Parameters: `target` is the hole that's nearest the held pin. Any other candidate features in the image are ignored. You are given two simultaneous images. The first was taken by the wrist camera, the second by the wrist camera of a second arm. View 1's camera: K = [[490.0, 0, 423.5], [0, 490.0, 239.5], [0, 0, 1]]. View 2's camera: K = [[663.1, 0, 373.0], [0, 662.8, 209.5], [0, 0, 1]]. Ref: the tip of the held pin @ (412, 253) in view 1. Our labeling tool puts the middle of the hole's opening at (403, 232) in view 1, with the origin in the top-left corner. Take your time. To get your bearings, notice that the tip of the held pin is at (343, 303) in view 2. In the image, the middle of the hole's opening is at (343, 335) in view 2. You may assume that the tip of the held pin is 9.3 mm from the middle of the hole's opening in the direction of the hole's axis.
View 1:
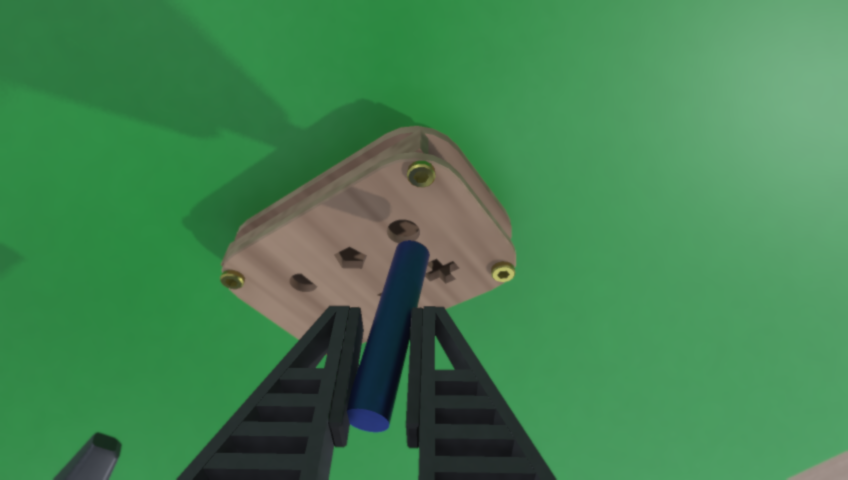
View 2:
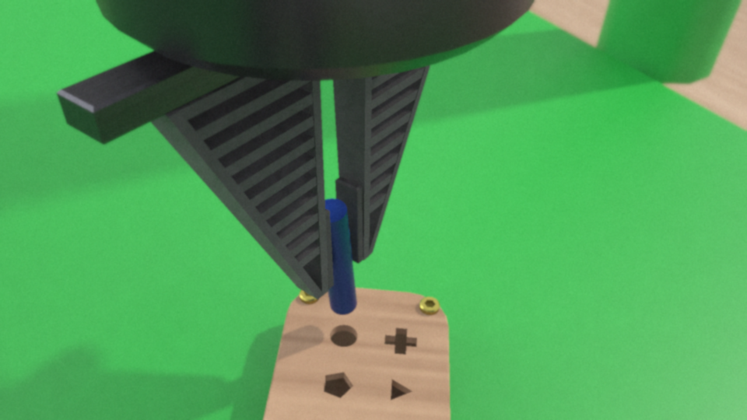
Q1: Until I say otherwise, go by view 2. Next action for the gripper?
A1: Swing the held pin's back end 5° right and 7° away from the camera, pivoting on its leading end. Shift the held pin 3.5 mm towards the camera. Then slide it straight in.
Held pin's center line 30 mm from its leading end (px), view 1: (377, 378)
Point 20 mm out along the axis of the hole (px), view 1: (398, 300)
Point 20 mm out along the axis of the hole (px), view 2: (345, 286)
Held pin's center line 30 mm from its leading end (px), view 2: (333, 231)
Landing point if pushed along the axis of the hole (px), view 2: (342, 325)
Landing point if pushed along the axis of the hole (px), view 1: (414, 223)

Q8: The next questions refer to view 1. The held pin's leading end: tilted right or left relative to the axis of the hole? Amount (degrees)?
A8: Right, 9°

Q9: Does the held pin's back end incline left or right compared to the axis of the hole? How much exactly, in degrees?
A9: Left, 9°
